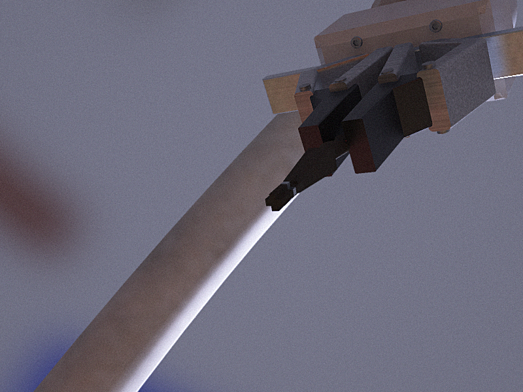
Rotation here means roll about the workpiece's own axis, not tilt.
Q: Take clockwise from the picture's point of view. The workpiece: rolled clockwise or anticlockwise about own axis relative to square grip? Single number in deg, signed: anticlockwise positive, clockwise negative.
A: -6
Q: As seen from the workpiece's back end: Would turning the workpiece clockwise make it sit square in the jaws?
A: yes
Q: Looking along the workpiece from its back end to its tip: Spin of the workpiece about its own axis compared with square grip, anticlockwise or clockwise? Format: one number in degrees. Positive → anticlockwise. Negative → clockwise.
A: 6
